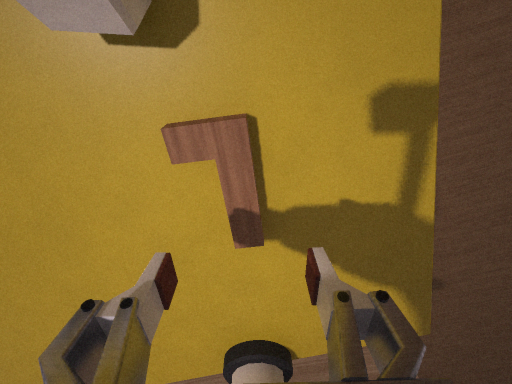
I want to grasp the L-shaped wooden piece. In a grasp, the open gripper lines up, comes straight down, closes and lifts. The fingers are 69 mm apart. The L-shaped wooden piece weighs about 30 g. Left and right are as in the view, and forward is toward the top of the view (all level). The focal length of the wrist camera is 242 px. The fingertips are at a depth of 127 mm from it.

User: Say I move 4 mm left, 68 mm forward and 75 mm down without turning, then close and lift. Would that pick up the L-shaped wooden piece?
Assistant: No
